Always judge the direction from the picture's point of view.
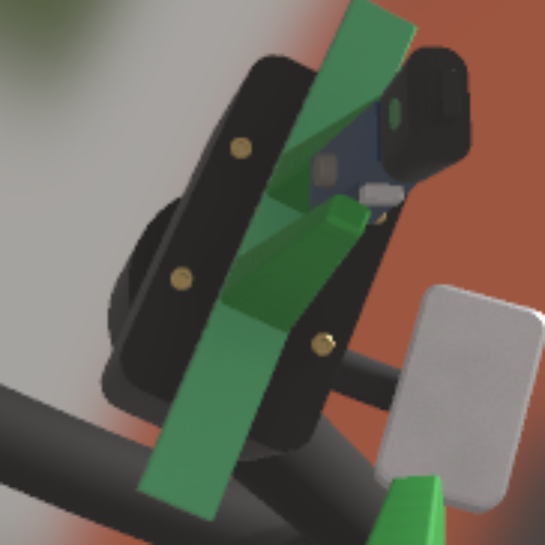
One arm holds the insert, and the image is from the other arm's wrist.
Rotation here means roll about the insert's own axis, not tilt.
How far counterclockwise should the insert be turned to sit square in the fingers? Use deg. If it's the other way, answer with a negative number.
-24
